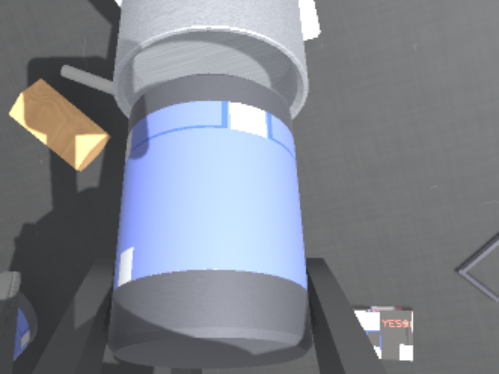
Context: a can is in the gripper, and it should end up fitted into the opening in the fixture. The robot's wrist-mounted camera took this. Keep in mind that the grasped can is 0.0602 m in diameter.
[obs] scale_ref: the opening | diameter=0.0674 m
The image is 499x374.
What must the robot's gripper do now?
It's lined up and straight, so guide it straight in.
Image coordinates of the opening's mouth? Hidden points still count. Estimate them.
(210, 96)
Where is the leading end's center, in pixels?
(210, 121)
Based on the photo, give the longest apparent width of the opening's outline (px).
175
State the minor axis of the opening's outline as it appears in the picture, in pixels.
107
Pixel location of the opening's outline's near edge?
(211, 35)
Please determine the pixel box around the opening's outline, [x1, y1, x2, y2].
[123, 35, 298, 142]
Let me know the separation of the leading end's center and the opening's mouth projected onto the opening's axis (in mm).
11.5
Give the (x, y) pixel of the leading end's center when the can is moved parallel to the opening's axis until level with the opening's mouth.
(210, 97)
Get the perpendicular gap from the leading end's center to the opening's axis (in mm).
0.1
